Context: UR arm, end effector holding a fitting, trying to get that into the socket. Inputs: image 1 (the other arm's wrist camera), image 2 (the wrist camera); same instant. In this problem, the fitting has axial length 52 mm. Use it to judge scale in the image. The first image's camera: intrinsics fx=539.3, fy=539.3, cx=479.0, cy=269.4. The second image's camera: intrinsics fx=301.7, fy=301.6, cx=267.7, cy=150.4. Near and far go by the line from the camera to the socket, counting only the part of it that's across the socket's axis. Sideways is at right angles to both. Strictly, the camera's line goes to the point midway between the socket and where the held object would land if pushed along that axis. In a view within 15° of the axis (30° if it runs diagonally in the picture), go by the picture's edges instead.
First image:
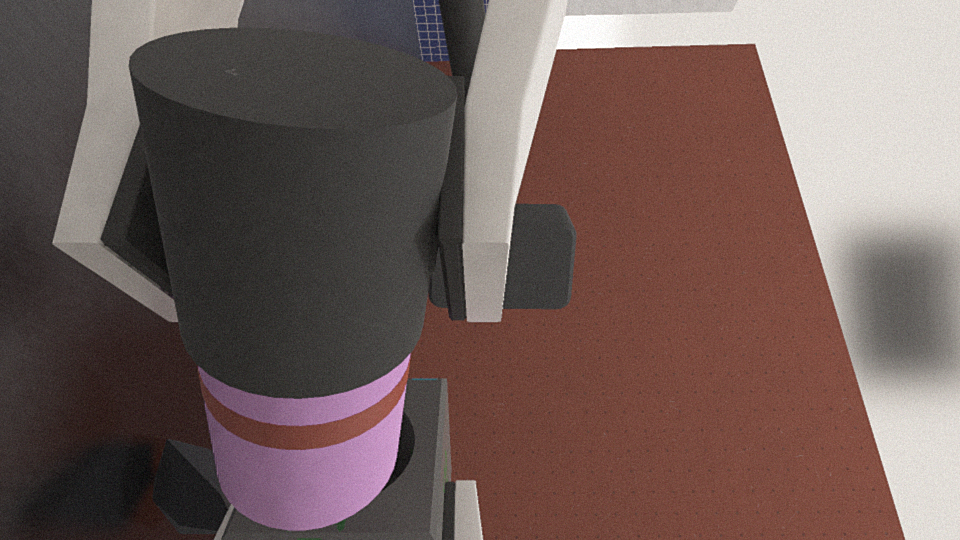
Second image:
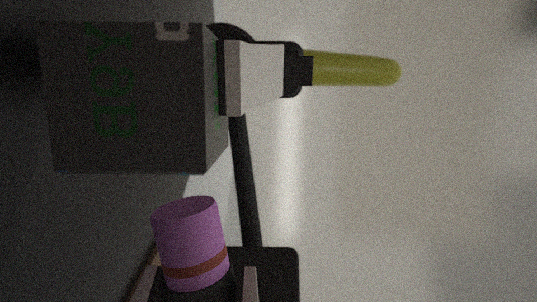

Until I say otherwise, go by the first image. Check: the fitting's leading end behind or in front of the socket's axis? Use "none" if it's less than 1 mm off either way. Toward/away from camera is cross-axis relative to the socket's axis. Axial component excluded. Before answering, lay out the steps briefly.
The first image: tip at (311, 452), socket at (349, 444)
The second image: tip at (183, 206), socket at (159, 159)
Let g be the gap along the axis, d the offset away from the first image's camera, and s the offset to the right in the first image
s ≈ -5.9 mm
In the first image it looks 0.5 mm out along the axis: 0.64 g + 0.77 d + 0.03 s = 0.5
In the second image it looks 17.5 mm out along the axis: 0.98 g + 0.15 d + 0.14 s = 17.5
Solving: g = 21.3 mm, d = -16.8 mm
=> in front
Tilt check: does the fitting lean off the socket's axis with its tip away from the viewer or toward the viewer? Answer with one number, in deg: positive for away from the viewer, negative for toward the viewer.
4
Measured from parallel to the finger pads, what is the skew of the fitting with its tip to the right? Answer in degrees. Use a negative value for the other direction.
-10
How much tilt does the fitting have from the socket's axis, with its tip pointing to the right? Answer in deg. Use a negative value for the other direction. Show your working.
Tip at (311, 452)
50 mm back along its center line: (307, 92)
If it were straight, that would be at (208, 82)
The difference has a component of 94.2 px to the right
At about 12.37 px/mm, that's 94.2 / 12.37 = 7.6 mm
Its tail end leans asin(7.6 / 50) = 9° that way, so its tip points to the left
=> -9
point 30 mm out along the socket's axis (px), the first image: (323, 321)
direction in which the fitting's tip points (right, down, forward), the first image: [-0.17, 0.81, 0.56]
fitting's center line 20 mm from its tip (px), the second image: (195, 257)
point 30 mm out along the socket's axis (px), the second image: (165, 255)
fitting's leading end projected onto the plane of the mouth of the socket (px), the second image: (181, 148)
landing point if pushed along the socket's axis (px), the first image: (334, 536)
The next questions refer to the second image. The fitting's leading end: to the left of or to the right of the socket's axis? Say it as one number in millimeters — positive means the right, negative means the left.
6.6
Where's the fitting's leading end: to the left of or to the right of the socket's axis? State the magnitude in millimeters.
right, 6.6 mm
